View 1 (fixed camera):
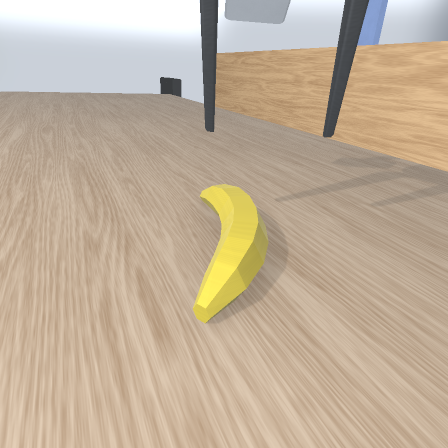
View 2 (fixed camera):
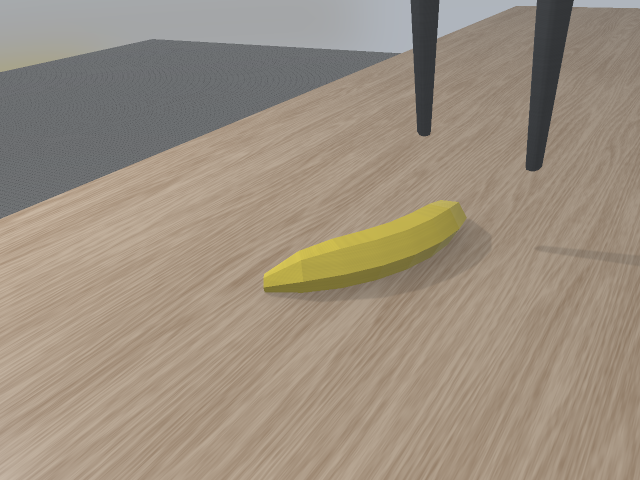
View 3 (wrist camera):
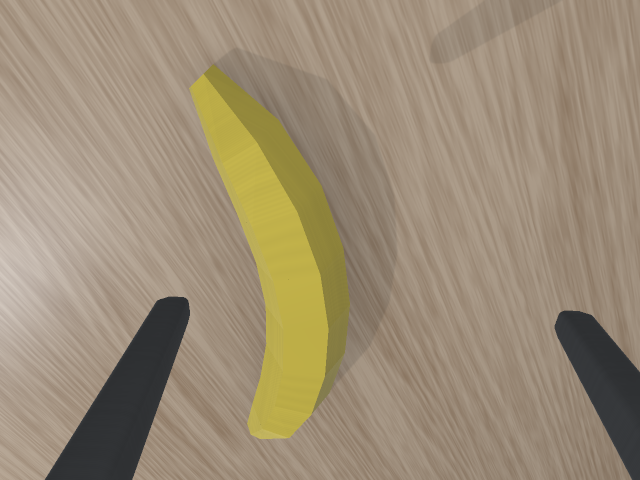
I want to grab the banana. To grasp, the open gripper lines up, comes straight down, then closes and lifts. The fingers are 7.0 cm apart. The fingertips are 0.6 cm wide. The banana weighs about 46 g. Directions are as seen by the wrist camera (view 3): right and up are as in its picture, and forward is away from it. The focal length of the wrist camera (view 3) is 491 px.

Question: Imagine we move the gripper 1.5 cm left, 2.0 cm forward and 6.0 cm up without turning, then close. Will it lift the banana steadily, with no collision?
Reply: No.

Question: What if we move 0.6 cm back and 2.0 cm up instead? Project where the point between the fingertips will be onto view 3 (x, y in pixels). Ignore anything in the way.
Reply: [376, 209]

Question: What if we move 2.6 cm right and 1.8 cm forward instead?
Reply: [477, 302]

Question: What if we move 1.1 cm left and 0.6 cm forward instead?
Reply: [316, 309]

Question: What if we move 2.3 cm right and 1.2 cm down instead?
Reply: [490, 379]

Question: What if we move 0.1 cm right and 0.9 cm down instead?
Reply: [375, 359]
